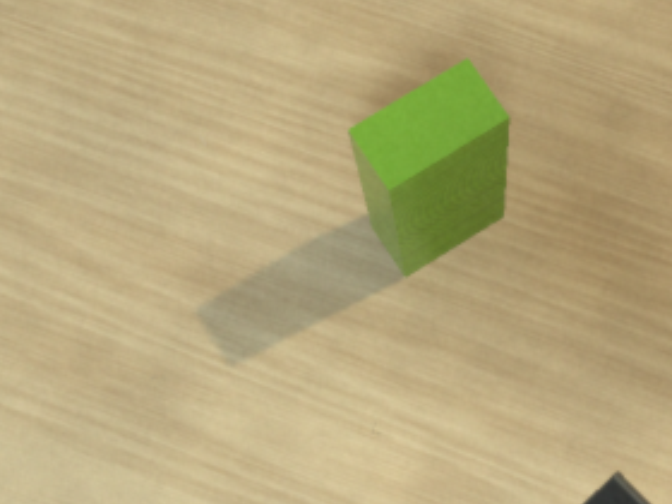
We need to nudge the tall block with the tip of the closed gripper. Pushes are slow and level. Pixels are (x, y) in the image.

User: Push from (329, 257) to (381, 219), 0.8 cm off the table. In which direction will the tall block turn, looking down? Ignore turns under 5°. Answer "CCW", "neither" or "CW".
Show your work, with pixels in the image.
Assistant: In the image, it goes mostly right.
The center of mass is at (433, 177). Projected to the push's height, it's at (437, 215).
The push's line passes above the center of mass.
Pushing right, above the center of mass, turns it clockwise.
Answer: CW
